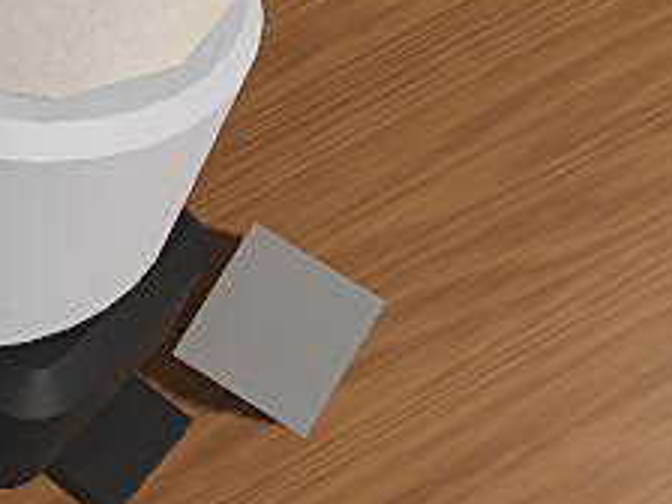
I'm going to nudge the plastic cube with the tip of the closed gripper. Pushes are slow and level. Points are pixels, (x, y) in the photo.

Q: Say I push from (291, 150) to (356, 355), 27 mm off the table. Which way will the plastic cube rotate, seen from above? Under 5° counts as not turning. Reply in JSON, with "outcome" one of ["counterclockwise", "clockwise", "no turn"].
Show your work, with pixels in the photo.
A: In the photo, it goes mostly down.
The center of mass is at (281, 331).
The push's line passes right of the center of mass.
Pushing down, right of the center of mass, turns it clockwise.
Answer: {"outcome": "clockwise"}
